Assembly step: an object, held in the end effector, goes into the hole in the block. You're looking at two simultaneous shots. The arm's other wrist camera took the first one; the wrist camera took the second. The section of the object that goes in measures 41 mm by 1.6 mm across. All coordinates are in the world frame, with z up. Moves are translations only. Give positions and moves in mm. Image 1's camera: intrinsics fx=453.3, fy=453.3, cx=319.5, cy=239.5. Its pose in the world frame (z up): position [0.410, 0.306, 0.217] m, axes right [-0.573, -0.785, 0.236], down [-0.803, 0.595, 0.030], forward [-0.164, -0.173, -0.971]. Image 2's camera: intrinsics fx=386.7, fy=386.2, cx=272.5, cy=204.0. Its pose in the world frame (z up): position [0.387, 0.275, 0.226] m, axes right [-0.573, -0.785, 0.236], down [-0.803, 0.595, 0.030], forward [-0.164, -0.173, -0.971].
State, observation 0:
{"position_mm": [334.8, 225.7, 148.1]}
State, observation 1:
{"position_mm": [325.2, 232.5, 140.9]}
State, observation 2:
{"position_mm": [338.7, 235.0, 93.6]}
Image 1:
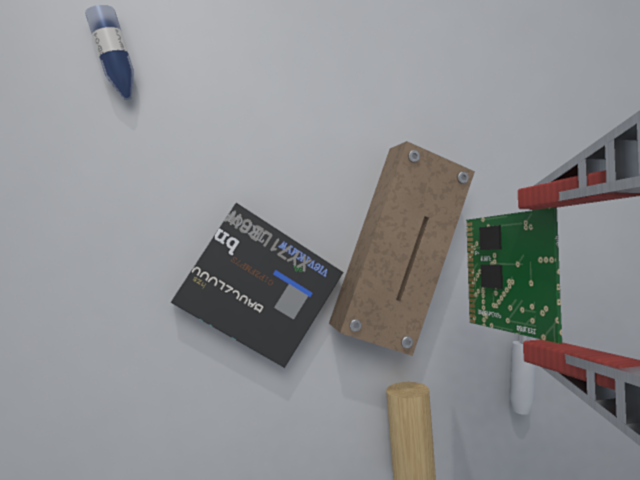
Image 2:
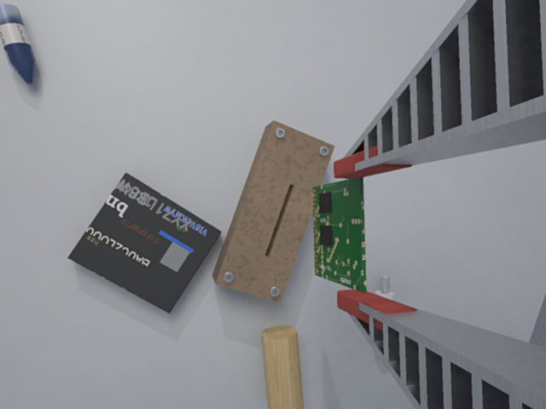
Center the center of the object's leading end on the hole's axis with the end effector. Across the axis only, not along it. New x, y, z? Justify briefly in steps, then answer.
Now at [338.7, 235.0, 93.6]
Move by [6.8, 4.9, 0.0]
x: 338.7 + 6.8 = 345.5
y: 235.0 + 4.9 = 239.9
z: 93.6 + 0.0 = 93.6
So: [345.5, 239.9, 93.6]

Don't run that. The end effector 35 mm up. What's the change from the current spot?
[0.0, 0.0, 35.0]

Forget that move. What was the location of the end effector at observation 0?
[334.8, 225.7, 148.1]
